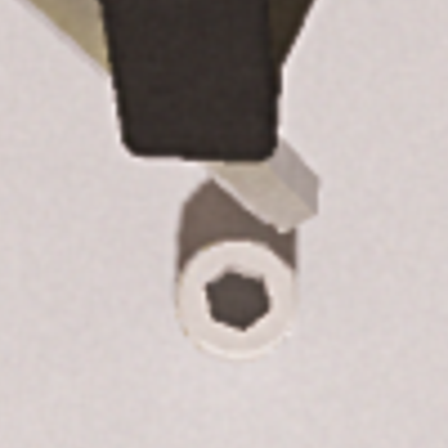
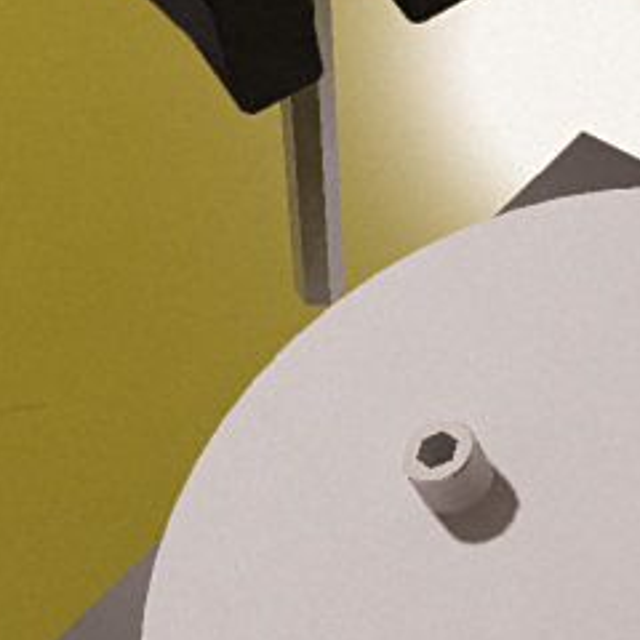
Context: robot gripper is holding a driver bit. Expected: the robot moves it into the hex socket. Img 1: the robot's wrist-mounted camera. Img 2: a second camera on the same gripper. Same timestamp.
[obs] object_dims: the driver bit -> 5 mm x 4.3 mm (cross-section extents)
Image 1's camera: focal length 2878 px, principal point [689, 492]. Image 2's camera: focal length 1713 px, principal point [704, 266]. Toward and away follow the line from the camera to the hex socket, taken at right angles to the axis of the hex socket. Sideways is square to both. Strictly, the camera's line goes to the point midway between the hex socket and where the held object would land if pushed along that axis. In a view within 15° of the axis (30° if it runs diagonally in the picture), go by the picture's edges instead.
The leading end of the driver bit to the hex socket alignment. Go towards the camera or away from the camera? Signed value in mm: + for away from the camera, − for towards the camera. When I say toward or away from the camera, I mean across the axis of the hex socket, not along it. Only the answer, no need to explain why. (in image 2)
3.3
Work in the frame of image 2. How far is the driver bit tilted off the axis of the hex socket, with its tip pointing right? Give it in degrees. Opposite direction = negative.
-19
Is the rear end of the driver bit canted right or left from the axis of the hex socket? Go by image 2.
right
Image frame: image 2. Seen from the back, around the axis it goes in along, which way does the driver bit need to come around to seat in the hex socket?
Counterclockwise
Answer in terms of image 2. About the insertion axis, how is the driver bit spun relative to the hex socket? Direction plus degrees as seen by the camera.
CW 14°
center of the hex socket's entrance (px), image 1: [238, 296]
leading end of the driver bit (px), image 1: [287, 196]
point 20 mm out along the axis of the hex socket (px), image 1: [245, 269]
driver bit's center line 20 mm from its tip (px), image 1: [193, 106]
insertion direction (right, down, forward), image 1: [-0.18, 0.03, 0.98]
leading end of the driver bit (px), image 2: [319, 291]
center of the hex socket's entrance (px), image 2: [437, 449]
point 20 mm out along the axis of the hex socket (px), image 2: [377, 351]
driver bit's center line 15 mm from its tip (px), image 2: [313, 183]
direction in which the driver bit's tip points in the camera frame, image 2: [-0.12, 0.70, 0.70]
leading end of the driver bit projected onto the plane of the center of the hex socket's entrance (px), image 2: [435, 476]
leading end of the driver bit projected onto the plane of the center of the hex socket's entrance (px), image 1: [267, 257]
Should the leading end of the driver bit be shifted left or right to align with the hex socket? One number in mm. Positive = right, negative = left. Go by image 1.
-2.2
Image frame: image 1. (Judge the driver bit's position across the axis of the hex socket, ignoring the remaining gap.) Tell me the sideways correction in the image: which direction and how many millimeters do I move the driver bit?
Left, 2.2 mm
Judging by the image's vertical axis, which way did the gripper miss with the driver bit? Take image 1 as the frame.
Up
